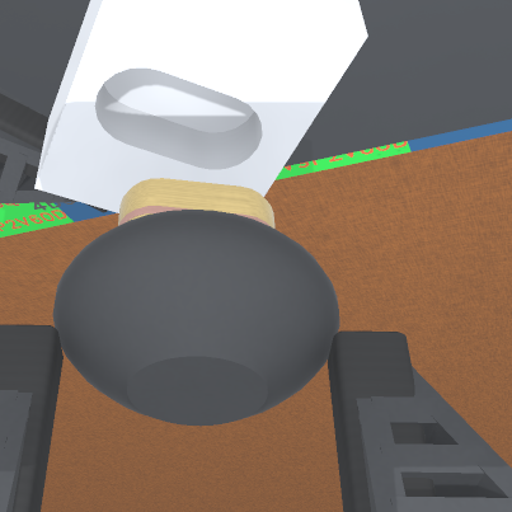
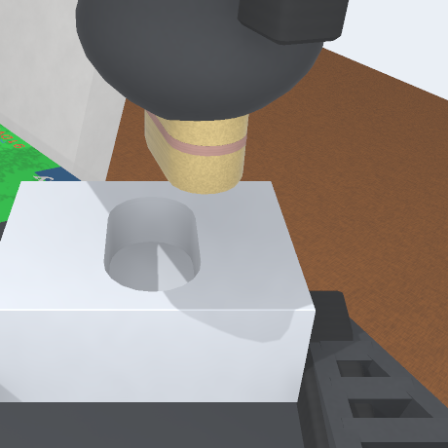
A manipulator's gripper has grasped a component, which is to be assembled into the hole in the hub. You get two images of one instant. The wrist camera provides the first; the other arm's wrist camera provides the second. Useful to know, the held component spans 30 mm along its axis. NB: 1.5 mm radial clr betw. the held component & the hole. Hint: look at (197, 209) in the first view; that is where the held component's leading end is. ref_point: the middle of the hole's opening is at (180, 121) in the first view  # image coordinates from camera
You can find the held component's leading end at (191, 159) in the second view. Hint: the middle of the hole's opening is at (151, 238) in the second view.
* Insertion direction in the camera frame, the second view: [0.00, 0.83, 0.56]
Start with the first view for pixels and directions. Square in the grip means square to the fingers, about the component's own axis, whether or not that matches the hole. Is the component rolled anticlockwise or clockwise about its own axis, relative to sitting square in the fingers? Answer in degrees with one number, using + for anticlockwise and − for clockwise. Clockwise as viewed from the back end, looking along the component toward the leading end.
-7
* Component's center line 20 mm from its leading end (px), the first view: (197, 321)
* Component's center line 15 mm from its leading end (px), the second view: (195, 55)
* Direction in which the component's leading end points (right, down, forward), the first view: [-0.01, -0.73, 0.68]
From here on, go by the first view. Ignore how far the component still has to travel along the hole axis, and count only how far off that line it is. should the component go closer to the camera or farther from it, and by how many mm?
closer to the camera, 7 mm
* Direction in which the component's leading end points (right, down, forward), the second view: [0.00, 0.83, 0.56]
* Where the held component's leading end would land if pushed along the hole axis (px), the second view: (188, 220)
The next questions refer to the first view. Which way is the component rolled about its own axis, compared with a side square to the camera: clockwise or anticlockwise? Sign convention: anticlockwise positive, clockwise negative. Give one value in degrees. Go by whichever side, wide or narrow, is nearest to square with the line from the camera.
-8
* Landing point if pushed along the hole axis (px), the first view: (197, 160)
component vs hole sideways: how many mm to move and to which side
3 mm, left
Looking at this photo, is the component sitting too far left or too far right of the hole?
It's sitting too far right.
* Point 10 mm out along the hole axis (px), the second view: (152, 178)
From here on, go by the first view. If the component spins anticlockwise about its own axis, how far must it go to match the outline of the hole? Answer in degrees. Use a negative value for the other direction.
-15
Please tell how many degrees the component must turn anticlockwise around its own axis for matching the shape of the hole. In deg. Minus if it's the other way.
-15
